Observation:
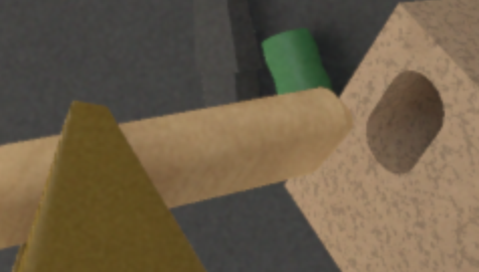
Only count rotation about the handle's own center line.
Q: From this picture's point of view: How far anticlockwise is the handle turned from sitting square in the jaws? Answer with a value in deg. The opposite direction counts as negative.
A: -5
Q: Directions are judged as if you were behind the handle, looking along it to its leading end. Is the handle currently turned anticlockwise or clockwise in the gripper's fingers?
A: clockwise
